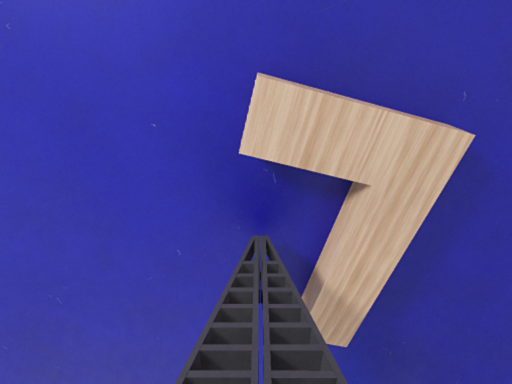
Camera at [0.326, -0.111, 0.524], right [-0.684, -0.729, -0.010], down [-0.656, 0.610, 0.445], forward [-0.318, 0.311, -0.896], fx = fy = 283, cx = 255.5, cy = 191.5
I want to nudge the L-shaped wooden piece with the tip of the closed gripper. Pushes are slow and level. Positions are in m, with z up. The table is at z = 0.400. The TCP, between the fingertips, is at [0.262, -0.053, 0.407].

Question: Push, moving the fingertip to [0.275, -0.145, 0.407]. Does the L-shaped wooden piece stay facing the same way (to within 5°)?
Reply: No.
